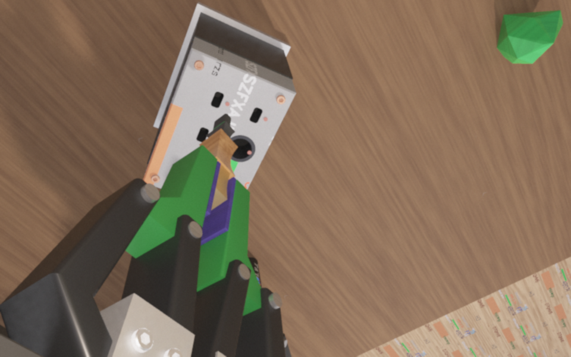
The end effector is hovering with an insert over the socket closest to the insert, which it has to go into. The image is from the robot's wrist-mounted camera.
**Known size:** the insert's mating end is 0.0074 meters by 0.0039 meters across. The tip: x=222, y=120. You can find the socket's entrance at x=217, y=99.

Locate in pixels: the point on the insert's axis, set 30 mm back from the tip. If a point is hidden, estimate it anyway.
x=217, y=152

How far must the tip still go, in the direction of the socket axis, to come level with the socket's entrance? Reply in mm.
16.4 mm

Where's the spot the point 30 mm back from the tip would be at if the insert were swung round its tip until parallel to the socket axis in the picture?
x=221, y=153

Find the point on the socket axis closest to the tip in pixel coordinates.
x=216, y=114

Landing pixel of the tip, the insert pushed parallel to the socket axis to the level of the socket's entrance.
x=223, y=105

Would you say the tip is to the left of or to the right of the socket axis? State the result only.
right

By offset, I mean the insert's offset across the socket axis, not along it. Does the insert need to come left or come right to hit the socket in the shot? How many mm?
Left, 3.0 mm

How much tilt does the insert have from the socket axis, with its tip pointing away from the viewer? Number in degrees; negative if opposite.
0.6

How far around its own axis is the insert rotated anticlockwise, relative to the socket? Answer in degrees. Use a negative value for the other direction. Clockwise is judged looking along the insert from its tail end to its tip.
-28.1

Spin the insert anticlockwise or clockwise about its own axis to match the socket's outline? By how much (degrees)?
anticlockwise, 28.1°

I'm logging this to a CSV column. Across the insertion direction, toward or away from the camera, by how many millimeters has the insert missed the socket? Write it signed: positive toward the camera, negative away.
-2.6

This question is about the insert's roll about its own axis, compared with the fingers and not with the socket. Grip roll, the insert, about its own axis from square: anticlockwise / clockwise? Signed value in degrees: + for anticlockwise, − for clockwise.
0.1
